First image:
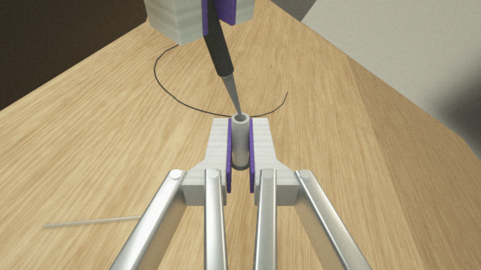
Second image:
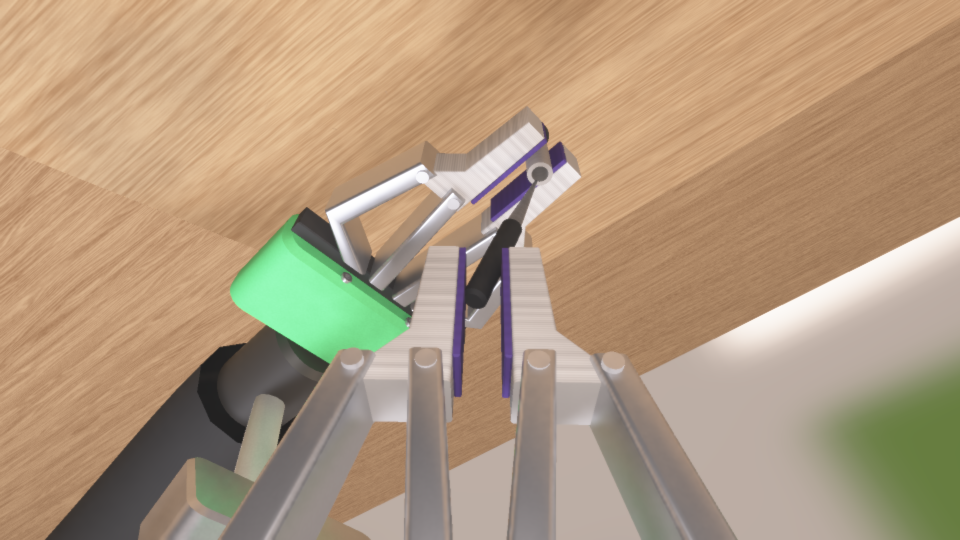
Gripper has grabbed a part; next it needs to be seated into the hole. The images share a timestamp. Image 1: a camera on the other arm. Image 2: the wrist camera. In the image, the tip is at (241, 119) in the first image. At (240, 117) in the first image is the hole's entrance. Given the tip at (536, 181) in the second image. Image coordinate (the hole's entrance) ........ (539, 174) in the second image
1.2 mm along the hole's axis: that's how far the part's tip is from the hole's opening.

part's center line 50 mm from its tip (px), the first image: (210, 26)
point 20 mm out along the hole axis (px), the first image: (240, 81)
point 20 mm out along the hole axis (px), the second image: (544, 203)
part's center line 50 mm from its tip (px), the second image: (492, 265)
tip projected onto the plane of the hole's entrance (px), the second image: (535, 179)
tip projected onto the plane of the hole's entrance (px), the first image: (241, 121)
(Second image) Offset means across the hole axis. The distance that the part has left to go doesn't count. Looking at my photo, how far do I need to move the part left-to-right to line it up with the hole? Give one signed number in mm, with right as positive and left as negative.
+1.7 mm
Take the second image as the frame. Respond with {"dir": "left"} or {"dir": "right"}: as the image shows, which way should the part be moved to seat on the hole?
{"dir": "right"}
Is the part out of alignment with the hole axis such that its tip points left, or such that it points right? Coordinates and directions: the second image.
right
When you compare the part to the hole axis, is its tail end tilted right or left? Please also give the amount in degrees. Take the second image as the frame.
left, 17°
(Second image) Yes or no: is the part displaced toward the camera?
No
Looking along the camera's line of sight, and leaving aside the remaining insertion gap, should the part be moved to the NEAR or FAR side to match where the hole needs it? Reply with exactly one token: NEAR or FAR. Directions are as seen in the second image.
NEAR
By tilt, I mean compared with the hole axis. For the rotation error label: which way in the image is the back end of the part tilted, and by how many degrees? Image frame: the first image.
Left, 12°
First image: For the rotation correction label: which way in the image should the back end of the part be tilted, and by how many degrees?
Right, 12°
